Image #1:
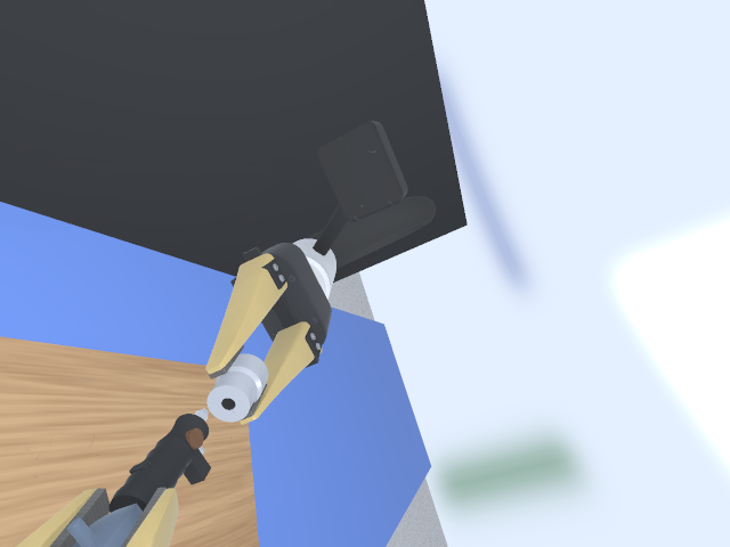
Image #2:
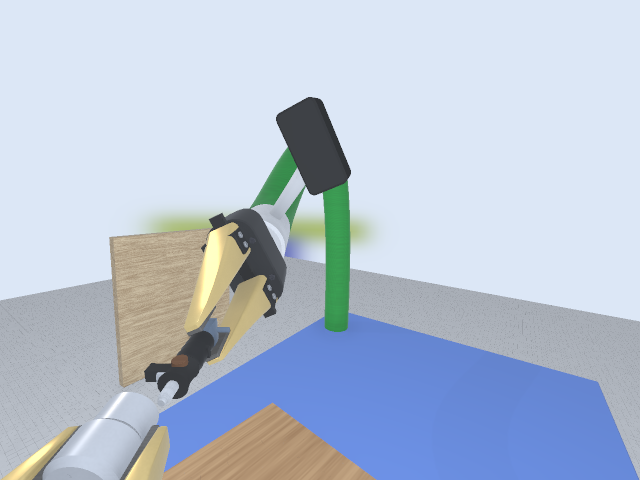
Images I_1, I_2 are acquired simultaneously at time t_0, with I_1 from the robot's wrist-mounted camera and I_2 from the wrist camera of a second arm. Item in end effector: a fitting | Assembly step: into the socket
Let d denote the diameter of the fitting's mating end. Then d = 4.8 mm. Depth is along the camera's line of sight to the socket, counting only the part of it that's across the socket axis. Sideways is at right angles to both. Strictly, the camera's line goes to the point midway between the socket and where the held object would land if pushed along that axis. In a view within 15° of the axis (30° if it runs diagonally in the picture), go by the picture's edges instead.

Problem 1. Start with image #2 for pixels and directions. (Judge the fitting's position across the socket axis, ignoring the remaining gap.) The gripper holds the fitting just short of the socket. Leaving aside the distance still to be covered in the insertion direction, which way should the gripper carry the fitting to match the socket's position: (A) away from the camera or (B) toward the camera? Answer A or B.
B

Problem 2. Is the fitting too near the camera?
No

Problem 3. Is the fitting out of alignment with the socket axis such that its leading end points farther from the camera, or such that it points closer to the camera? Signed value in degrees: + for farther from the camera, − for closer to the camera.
-1

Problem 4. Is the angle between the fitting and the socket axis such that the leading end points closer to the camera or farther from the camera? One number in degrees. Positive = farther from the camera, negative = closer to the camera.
-1

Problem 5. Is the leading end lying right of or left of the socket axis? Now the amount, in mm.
6 mm right

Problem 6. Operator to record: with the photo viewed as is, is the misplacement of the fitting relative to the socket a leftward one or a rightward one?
Rightward

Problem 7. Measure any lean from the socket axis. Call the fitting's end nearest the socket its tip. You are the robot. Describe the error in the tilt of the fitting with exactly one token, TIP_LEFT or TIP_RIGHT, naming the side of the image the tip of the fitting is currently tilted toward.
TIP_LEFT

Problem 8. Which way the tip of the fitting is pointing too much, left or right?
It points too much to the left.
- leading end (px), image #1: [204, 411]
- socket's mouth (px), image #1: [228, 404]
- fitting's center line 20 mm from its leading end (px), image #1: [173, 453]
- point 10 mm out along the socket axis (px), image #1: [218, 421]
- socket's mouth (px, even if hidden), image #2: [132, 413]
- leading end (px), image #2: [160, 403]
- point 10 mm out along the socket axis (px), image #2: [148, 390]
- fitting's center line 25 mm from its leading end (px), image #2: [190, 359]
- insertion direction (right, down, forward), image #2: [0.00, 0.27, -0.96]
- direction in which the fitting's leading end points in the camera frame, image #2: [-0.02, 0.23, -0.97]
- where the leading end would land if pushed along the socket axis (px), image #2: [149, 422]
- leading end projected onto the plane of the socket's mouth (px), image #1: [213, 398]
